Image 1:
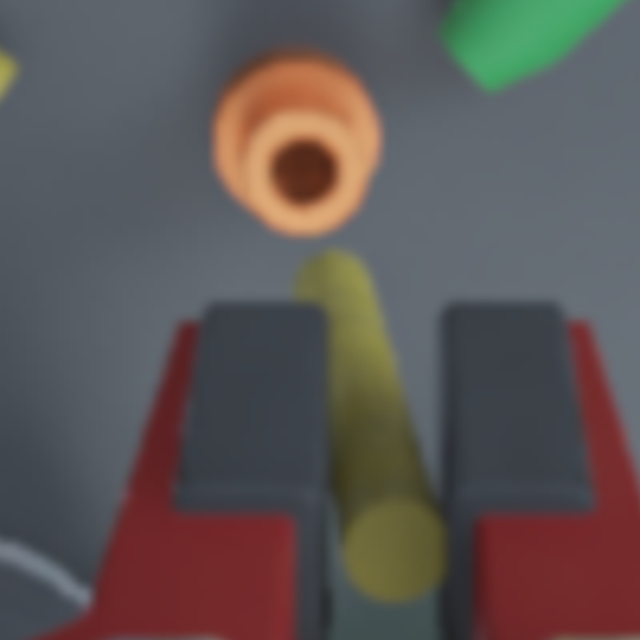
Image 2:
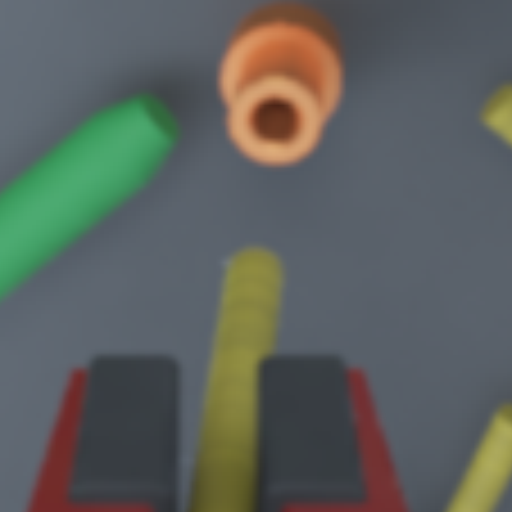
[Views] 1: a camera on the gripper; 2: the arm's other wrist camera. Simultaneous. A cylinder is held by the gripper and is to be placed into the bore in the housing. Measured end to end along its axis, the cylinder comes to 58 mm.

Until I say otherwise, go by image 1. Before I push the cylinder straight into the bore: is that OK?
Yes. It's lined up and straight, so guide it straight in.
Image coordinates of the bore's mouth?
[304, 173]
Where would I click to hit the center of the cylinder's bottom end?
[331, 288]
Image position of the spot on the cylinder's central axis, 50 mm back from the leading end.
[385, 505]
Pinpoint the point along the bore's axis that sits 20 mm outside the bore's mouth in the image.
[317, 224]
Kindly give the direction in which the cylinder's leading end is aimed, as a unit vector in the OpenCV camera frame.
[-0.08, -0.27, 0.96]
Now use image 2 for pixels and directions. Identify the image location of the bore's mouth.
[275, 122]
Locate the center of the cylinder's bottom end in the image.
[255, 273]
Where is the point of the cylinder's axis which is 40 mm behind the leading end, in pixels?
[225, 479]
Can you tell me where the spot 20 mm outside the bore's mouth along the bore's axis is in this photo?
[265, 189]
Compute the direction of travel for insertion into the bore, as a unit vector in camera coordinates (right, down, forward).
[0.08, -0.52, 0.85]
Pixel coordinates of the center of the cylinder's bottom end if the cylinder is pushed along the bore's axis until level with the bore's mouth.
[276, 122]
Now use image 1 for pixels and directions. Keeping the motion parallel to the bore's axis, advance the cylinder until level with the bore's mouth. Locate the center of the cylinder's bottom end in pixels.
[302, 173]
